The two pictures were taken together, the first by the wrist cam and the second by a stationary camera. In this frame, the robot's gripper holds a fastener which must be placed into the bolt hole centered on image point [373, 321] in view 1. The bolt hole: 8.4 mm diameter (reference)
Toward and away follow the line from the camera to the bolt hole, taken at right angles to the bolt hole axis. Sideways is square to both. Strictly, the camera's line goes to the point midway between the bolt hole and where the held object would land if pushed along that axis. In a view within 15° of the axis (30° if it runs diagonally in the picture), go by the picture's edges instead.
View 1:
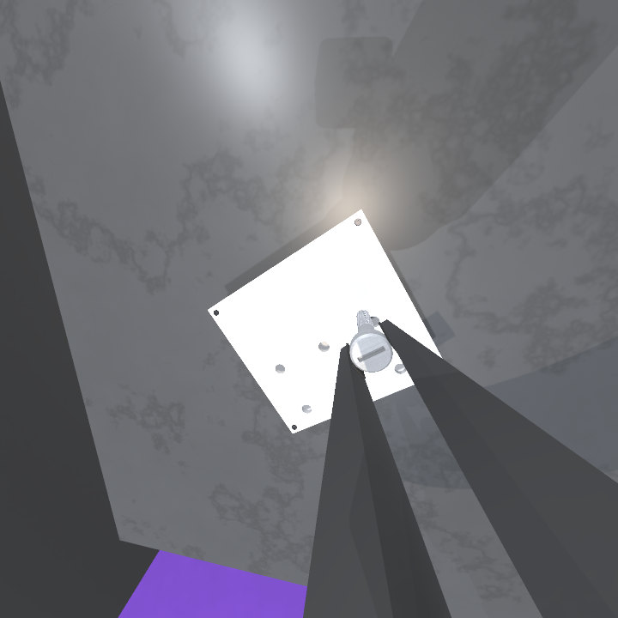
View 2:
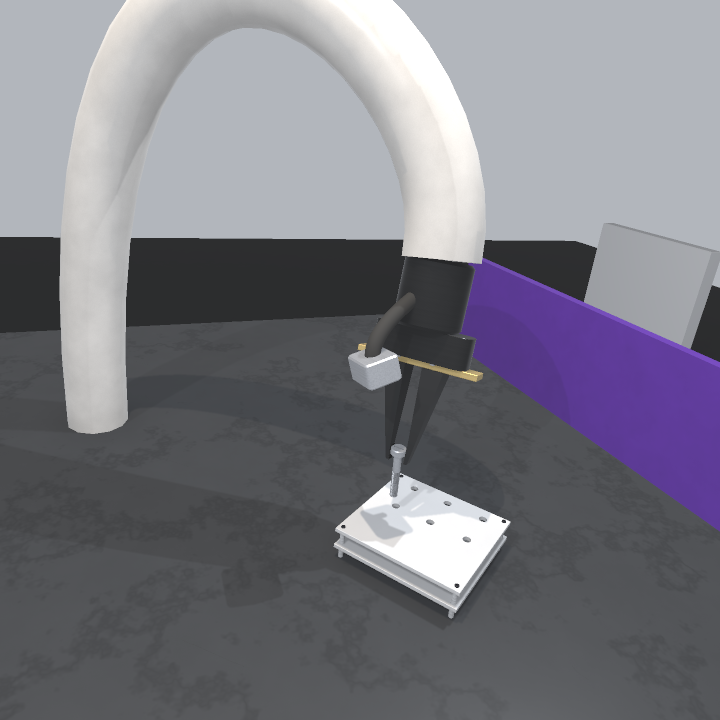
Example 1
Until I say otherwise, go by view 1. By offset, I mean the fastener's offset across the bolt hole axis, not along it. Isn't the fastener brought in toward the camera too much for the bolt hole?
Yes

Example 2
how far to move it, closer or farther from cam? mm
farther, 13.2 mm

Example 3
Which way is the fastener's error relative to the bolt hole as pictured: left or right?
Left

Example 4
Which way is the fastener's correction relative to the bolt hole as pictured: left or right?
Right

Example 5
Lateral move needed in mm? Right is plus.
5.1 mm

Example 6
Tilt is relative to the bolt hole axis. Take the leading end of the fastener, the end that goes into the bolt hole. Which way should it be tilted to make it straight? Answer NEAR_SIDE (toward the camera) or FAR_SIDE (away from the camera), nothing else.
NEAR_SIDE

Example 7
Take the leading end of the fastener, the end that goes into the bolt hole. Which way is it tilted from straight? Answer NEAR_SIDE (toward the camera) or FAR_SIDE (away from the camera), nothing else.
FAR_SIDE
